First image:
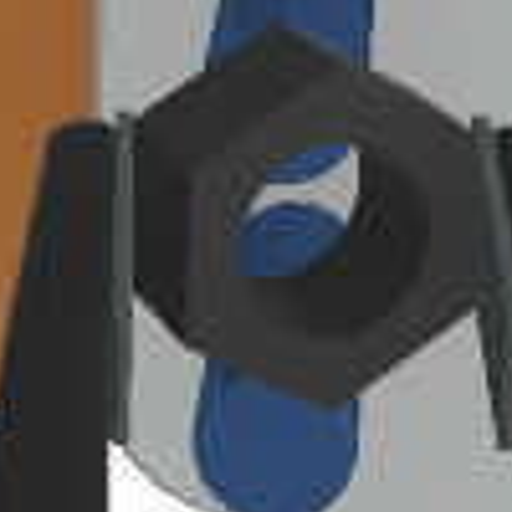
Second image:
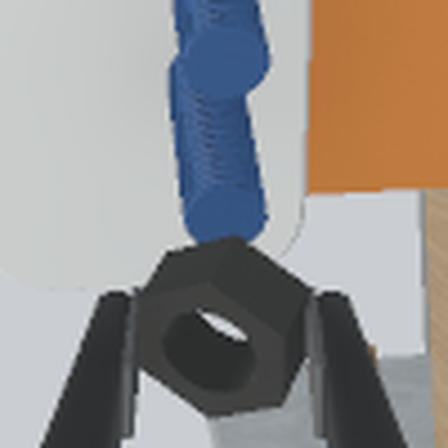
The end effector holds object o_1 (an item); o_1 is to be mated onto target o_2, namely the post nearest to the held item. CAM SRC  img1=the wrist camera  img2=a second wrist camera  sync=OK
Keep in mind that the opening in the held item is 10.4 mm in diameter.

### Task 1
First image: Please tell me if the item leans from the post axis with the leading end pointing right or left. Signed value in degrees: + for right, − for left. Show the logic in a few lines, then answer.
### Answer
Leading end at [269, 186]
10 mm back along its center line: [349, 252]
If it were straight, that would be at [259, 253]
The difference has a component of 88.5 px right
At about 20.23 px/mm, that's 88.5 / 20.23 = 4.4 mm
Its rear end leans asin(4.4 / 10) = 26° that way, so its leading end points left
=> -26

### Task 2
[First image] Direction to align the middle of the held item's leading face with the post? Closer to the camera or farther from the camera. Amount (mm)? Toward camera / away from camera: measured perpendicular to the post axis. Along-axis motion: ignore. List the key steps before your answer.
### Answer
The first image: leading end at [269, 186], post at [281, 106]
The second image: leading end at [237, 301], post at [225, 219]
Let g be the gap along the axis, d the offset away from the first image's camera, and s the offset to the right in the first image
s ≈ 0.0 mm
In the first image it looks 4.2 mm out along the axis: 0.31 g + 0.95 d = 4.2
In the second image it looks 8.8 mm out along the axis: 0.63 g - 0.75 d - 0.19 s = 8.8
Solving: g = 13.9 mm, d = -0.1 mm
=> farther, 0.1 mm
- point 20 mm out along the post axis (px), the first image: [262, 227]
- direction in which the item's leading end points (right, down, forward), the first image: [-0.34, -0.19, 0.92]
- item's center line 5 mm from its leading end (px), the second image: [221, 331]
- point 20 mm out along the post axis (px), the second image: [244, 340]
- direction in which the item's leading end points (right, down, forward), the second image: [0.35, -0.47, 0.81]
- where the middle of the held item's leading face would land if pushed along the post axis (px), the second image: [225, 219]
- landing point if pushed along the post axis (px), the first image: [282, 105]
